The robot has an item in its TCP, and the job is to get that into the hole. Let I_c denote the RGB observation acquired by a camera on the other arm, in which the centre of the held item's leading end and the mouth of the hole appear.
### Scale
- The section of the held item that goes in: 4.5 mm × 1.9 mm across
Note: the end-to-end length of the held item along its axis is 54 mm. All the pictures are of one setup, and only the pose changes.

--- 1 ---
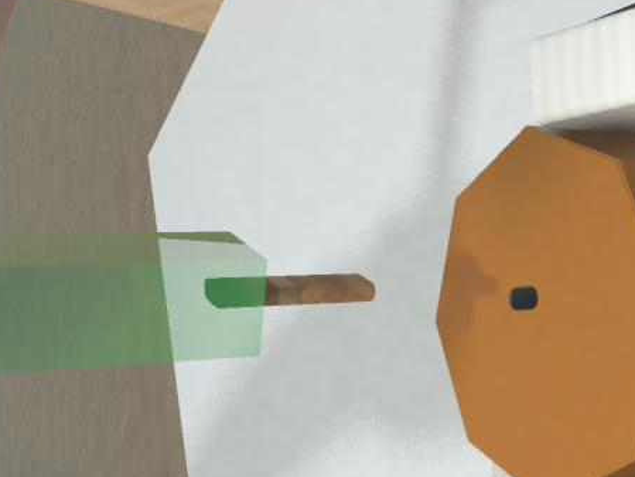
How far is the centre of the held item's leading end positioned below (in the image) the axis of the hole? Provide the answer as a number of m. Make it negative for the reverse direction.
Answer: -0.002

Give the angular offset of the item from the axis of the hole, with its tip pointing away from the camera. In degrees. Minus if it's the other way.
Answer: -2

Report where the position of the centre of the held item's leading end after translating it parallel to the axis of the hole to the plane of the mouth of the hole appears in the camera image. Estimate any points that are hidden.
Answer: (555, 282)

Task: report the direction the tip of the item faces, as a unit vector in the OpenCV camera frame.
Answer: [0.87, -0.04, 0.49]

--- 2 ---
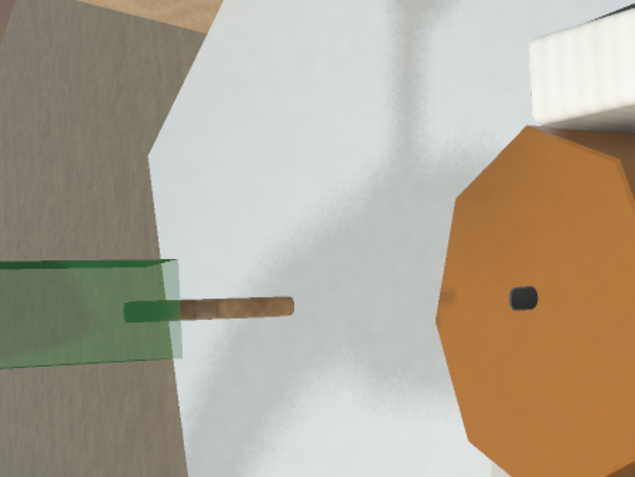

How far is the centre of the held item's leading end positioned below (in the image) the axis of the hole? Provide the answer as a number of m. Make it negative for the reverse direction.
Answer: 0.000

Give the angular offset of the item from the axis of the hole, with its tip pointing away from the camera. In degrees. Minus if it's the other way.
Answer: 0

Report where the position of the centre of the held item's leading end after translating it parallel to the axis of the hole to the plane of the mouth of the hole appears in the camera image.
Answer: (522, 298)

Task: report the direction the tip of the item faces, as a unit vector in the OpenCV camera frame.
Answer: [0.86, -0.03, 0.51]

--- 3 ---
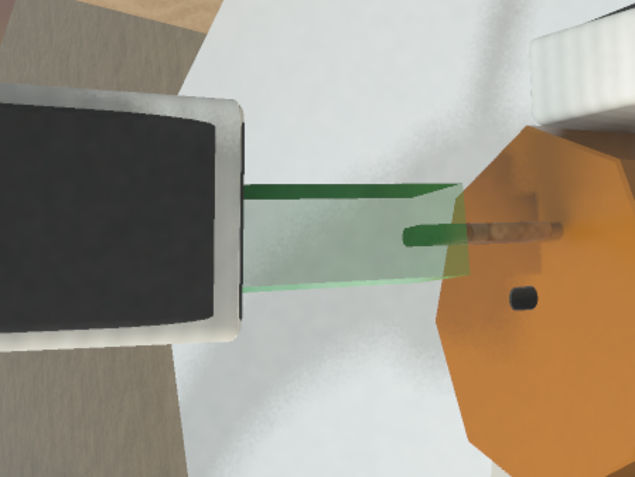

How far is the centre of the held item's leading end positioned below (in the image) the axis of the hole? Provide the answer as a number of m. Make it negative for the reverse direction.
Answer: -0.007

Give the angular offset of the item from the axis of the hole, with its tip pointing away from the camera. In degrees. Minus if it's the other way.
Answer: -1

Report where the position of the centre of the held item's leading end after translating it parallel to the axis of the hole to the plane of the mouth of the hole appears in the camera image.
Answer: (558, 231)

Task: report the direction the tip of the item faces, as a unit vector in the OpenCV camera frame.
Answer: [0.86, -0.05, 0.50]

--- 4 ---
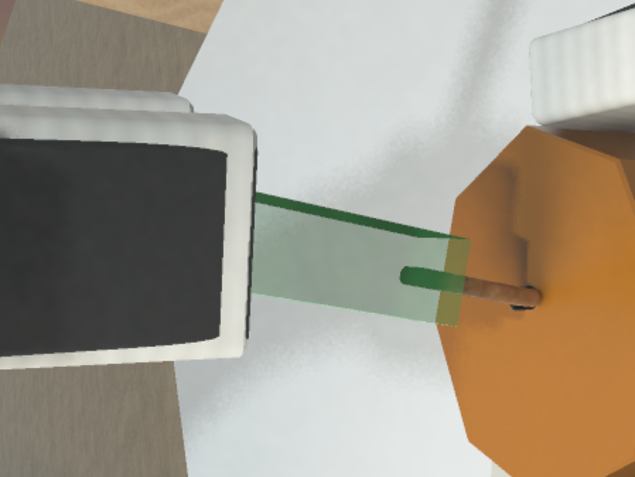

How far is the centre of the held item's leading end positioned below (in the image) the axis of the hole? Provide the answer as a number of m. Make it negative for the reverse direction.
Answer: 0.000

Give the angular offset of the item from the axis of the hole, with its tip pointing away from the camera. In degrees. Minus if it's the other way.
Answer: 4

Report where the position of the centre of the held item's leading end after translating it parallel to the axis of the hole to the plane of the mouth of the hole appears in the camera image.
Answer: (533, 297)

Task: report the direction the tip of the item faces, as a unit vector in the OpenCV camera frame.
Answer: [0.81, 0.15, 0.56]

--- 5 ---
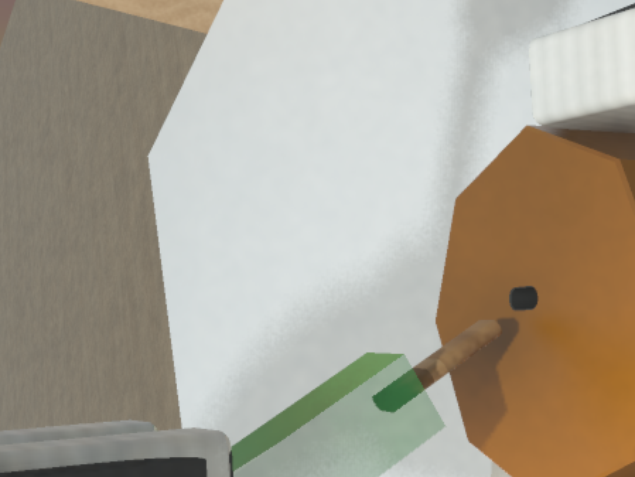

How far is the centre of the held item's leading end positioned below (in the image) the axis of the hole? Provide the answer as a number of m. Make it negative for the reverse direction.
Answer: 0.003

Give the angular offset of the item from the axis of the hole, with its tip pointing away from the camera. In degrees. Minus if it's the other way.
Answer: -6

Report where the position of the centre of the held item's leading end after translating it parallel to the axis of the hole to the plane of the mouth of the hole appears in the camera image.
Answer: (519, 325)

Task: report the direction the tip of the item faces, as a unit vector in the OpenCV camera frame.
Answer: [0.76, -0.52, 0.38]
